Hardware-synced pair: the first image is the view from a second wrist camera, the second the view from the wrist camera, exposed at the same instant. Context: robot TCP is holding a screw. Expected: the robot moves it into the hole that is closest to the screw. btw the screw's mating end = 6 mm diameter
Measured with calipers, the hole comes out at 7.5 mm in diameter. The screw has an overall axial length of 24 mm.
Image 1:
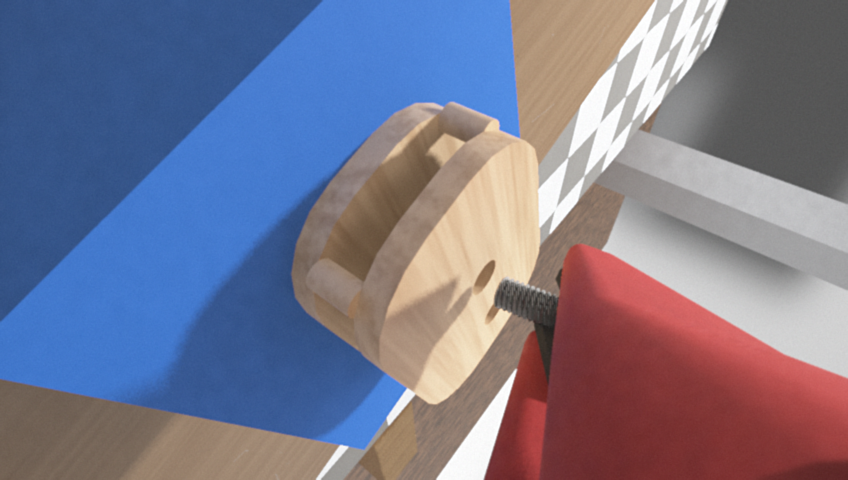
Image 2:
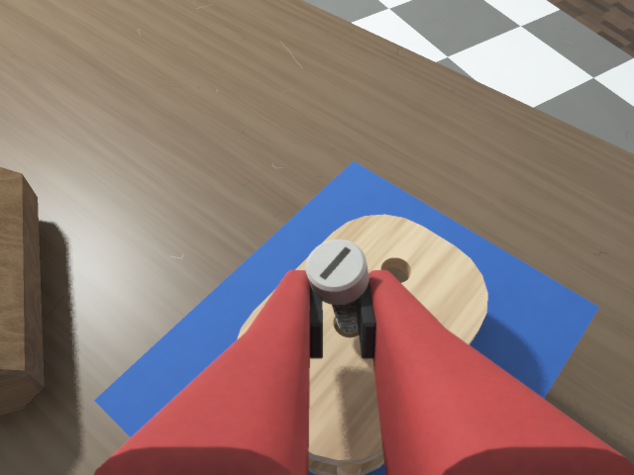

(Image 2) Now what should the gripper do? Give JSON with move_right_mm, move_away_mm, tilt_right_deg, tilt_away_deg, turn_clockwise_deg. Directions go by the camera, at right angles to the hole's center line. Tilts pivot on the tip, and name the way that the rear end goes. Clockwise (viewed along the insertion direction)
{"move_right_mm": -0.2, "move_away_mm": 1.8, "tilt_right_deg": 9, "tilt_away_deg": 1, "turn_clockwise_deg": 0}
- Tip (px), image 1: (500, 291)
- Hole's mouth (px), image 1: (484, 277)
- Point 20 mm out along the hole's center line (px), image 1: (585, 336)
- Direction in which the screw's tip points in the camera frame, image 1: [-0.82, -0.30, 0.48]
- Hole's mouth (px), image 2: (349, 322)
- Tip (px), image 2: (350, 321)
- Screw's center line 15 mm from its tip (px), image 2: (341, 287)
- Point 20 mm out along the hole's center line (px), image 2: (354, 277)
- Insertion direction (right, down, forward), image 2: [0.00, 0.57, 0.82]
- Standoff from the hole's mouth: 4.4 mm
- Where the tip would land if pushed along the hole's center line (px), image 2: (349, 330)
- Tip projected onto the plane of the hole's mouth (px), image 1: (480, 279)
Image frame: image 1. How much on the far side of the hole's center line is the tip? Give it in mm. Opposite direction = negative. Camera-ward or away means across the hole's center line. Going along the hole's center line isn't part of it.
-1.7
